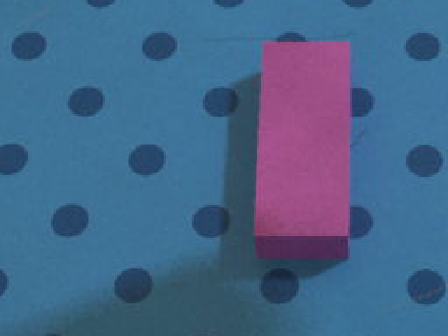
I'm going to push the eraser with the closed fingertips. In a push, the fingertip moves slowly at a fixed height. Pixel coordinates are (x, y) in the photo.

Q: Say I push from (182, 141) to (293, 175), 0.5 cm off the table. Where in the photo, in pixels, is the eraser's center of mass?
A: (304, 147)

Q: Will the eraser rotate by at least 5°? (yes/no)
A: yes
